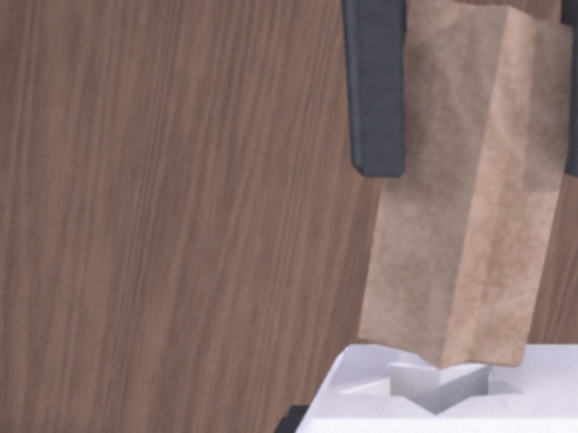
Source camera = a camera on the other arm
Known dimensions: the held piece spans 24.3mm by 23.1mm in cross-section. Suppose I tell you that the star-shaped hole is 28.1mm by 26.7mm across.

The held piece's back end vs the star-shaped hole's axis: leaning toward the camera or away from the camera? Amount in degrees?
toward, 1 deg
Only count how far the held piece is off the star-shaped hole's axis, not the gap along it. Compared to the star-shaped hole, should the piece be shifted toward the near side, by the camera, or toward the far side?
Toward the far side, 1.3 mm.
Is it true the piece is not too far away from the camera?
Yes
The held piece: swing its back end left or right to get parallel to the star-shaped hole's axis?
left
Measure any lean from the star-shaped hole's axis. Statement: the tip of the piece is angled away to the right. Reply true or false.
false
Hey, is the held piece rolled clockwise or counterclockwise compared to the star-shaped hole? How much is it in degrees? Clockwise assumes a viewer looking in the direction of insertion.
counterclockwise, 1 deg
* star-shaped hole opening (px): [438, 382]
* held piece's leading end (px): [439, 348]
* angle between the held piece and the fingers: 11 deg
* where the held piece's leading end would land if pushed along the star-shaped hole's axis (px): [439, 385]
